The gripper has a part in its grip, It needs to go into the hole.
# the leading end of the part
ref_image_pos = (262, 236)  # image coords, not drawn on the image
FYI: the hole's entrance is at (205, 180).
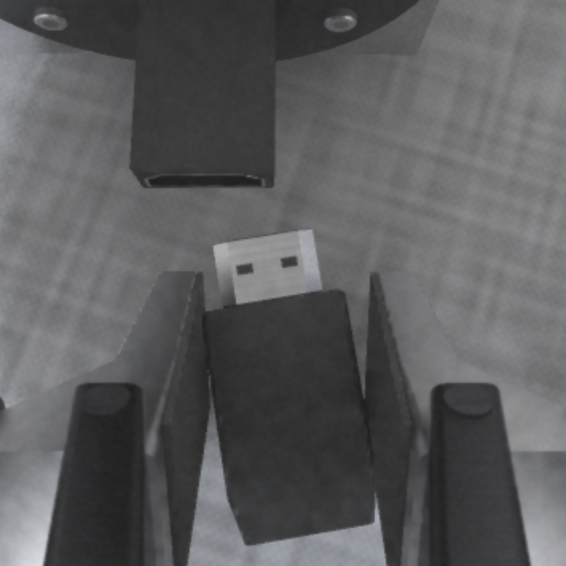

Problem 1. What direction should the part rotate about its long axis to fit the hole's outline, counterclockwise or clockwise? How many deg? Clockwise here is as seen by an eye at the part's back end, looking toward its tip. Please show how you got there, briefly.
Across its tip, its midline runs from (213, 244) to (311, 227)
Matched to the hole, that would run from (213, 244) to (311, 228)
So it's rolled about 1° counterclockwise
Answer: clockwise, 1°
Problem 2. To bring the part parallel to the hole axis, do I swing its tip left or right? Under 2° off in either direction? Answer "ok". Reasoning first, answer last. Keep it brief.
Tip at (262, 236)
30 mm back along its center line: (297, 456)
If it were straight, that would be at (260, 463)
The difference has a component of 38.6 px right
At about 7.57 px/mm, that's 38.6 / 7.57 = 5.1 mm
Its back end leans asin(5.1 / 30) = 10° that way, so its tip points left
Answer: right
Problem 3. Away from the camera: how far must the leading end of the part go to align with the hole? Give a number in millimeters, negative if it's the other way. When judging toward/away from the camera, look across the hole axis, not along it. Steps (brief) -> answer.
Tip at (262, 236), hole at (205, 180)
Gap along the axis ≈ 5.3 mm
Pushed straight in, it lands at (262, 199)
Its miss has a component of 17.8 px farther from the camera
Scale that way ≈ 1.86 px/mm
Offset = 17.8 / 1.86 = 9.6 mm
Answer: -9.6
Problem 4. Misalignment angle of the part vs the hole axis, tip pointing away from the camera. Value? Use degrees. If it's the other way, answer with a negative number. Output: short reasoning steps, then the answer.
If it were straight, the part would be seen about 79° from end-on
It's seen about 85° from end-on
Its back end leans 85 - 79 = 6° farther from the camera, so its tip points closer to the camera
Answer: -6
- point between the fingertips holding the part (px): (286, 342)
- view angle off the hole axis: 75°
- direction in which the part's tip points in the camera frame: [-0.16, -0.98, 0.14]
